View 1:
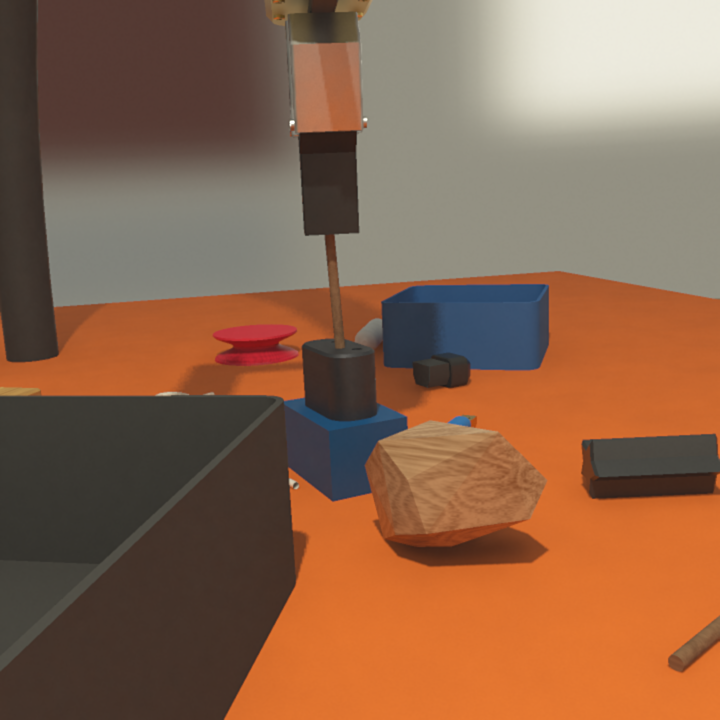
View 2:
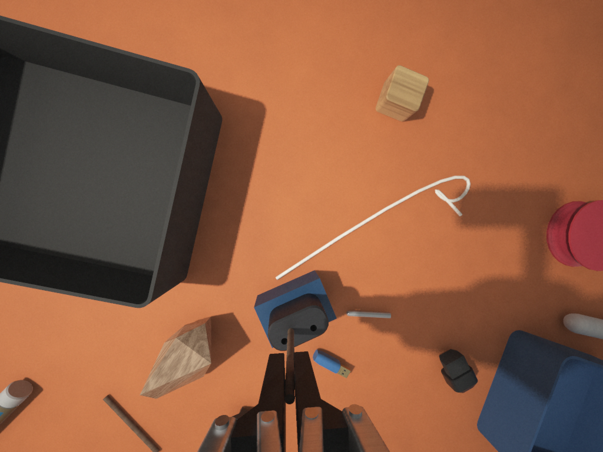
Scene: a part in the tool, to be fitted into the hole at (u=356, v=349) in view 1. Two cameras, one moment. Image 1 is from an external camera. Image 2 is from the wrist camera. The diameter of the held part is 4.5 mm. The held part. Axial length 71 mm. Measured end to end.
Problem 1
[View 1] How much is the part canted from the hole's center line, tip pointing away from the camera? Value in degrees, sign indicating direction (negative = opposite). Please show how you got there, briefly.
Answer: If it were straight, the part would be seen about 79° from end-on
It's seen about 76° from end-on
Its rear end leans 79 - 76 = 3° toward the camera, so its tip points away from the camera
Final answer: 3
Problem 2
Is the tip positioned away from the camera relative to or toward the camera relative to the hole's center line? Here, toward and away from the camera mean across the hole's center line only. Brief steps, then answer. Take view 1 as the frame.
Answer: View 1: tip at (340, 347), hole at (356, 349)
View 2: tip at (290, 331), hole at (284, 341)
Let g be the gap along the axis, d the offset away from view 1's camera, and s the offset to the right in view 1
s ≈ -7.5 mm
In view 1 it looks 1.1 mm out along the axis: 0.98 g + 0.19 d = 1.1
In view 2 it looks 4.8 mm across the axis (right is positive): 1.0 d - 0.06 s = 4.8
Solving: g = 0.3 mm, d = 4.4 mm
Final answer: away
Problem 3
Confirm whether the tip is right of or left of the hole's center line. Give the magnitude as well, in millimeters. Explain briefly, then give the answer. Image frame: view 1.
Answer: Tip at (340, 347), hole at (356, 349)
Gap along the axis ≈ 0.3 mm
Pushed straight in, it lands at (340, 348)
Its miss has a component of 16.6 px left
Scale that way ≈ 2.22 px/mm
Offset = 16.6 / 2.22 = 7.5 mm
Final answer: left, 7.5 mm
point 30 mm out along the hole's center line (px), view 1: (353, 282)
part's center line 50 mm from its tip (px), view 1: (329, 236)
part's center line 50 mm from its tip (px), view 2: (290, 371)
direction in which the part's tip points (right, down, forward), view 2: [-0.03, 0.00, 1.00]
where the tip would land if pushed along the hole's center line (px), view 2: (290, 331)
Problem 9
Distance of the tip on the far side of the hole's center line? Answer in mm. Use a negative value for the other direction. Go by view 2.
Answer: -7.0
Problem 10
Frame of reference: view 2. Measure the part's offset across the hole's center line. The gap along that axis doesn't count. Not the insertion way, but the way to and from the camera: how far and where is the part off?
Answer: 7.0 mm too close to the camera
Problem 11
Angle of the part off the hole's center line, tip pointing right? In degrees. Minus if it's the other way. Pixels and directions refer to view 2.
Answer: 3
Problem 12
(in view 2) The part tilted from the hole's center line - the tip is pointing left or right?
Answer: right
